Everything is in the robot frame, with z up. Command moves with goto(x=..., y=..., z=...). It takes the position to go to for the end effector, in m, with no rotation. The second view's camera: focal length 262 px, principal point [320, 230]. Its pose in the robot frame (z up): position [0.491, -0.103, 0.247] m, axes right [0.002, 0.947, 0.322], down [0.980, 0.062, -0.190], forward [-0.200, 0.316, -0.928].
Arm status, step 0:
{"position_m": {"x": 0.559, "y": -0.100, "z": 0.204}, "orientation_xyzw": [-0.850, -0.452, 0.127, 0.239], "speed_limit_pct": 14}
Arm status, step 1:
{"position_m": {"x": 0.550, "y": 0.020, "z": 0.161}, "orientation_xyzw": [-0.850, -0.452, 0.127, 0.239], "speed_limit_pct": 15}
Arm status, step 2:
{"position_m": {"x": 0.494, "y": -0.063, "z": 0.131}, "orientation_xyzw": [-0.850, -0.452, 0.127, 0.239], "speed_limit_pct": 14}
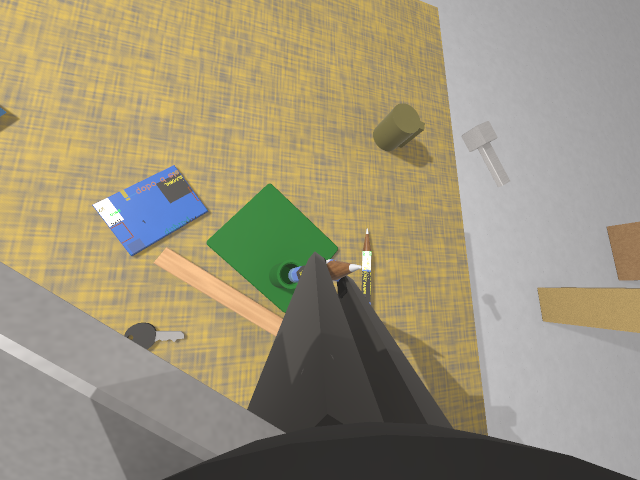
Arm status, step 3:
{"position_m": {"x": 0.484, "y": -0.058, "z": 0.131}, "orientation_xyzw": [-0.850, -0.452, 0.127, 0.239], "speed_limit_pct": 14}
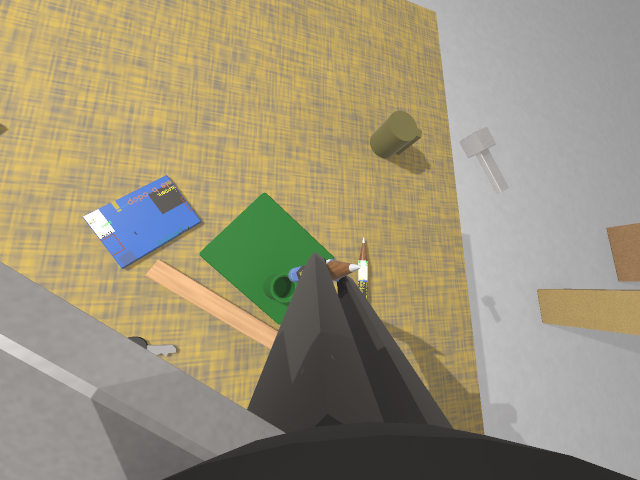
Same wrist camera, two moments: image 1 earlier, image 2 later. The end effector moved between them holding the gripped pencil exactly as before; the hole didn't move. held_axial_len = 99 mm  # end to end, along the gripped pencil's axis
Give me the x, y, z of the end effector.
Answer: {"x": 0.484, "y": -0.058, "z": 0.131}
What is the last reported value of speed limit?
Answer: 14%
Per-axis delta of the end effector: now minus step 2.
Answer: {"x": -0.010, "y": 0.005, "z": 0.000}
